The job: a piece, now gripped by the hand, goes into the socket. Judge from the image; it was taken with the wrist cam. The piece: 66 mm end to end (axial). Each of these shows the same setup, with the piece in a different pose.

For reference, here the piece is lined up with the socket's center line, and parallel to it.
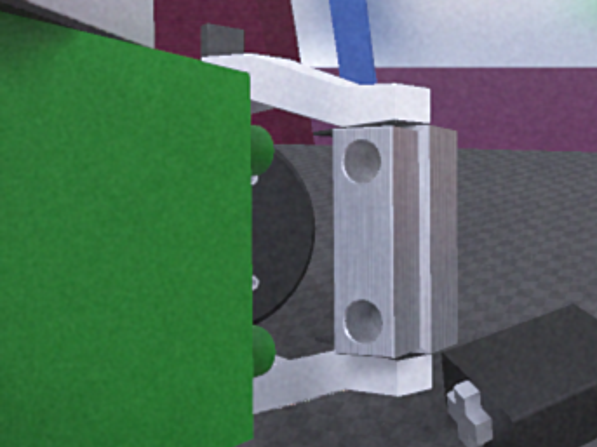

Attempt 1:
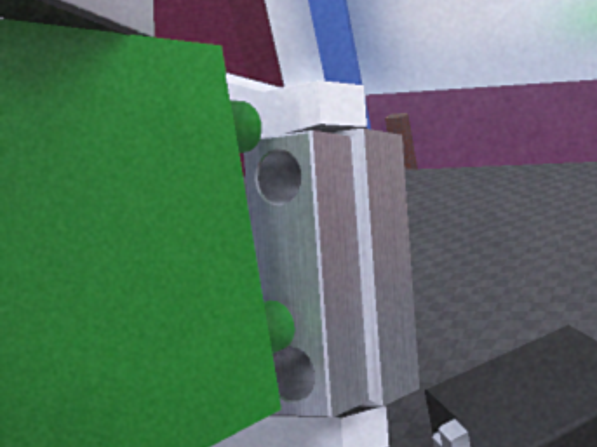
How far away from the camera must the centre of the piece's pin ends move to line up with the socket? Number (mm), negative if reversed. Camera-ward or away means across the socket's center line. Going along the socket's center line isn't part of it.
-2.0
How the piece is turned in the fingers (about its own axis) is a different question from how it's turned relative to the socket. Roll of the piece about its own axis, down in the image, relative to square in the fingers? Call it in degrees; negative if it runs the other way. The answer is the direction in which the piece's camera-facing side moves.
-5

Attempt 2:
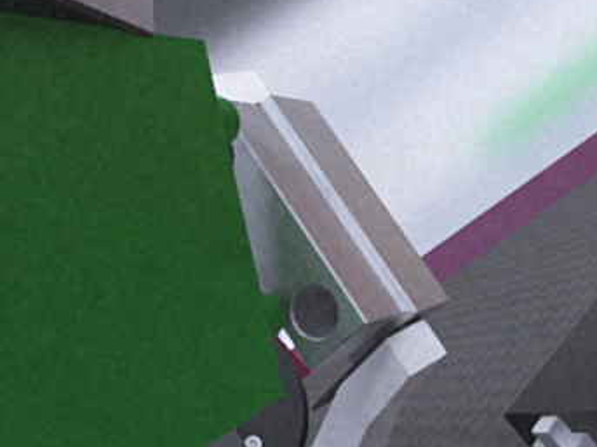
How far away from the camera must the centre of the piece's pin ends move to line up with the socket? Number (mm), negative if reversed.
-1.5
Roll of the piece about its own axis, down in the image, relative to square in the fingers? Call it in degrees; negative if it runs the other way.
-8

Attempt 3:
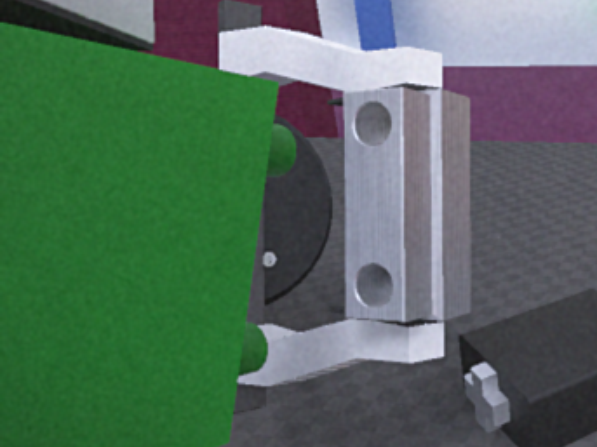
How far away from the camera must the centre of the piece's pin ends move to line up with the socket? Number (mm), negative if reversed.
-0.4
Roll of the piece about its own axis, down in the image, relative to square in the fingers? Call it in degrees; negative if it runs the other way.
11

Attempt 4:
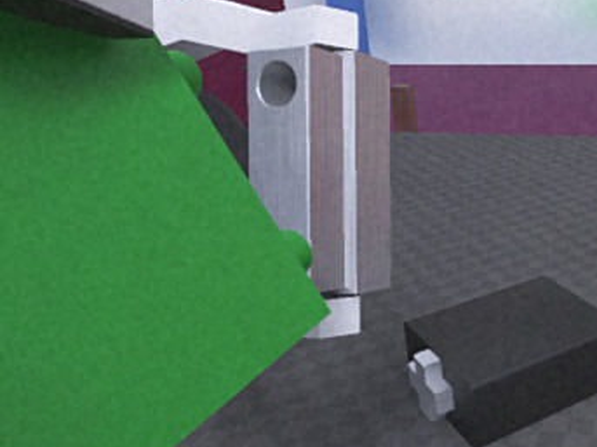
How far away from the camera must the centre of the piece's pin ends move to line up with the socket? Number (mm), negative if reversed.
7.2
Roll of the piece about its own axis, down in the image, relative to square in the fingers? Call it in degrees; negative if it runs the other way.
-25

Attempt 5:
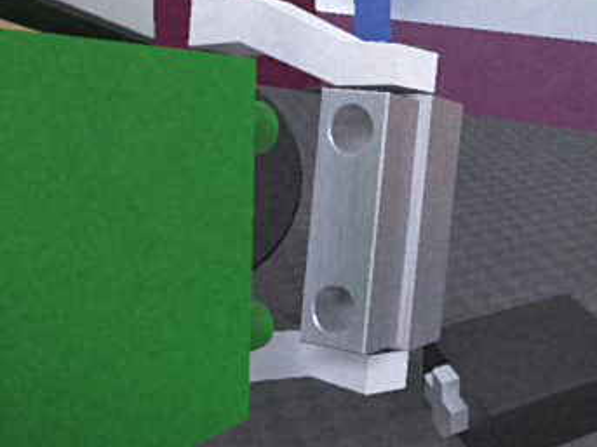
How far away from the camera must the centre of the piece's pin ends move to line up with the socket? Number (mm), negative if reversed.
-6.3
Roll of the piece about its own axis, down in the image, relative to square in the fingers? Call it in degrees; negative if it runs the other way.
8

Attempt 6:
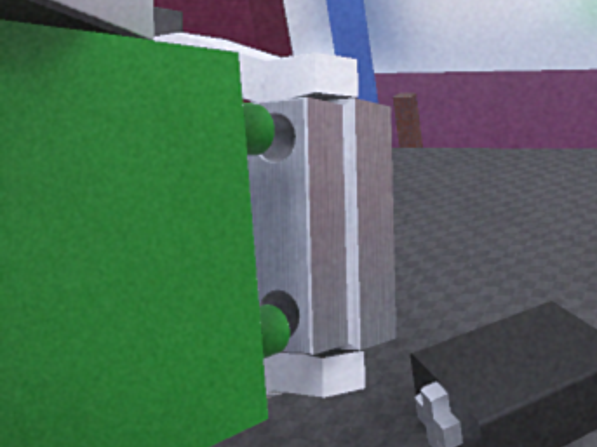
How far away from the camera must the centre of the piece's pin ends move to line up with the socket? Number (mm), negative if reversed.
8.8
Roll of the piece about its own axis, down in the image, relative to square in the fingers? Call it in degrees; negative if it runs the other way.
0

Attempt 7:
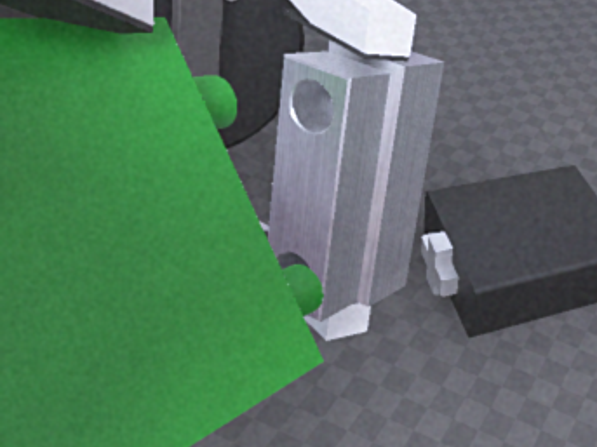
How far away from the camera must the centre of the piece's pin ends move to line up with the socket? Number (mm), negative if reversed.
2.9
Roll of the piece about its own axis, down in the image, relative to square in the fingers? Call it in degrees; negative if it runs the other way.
-18
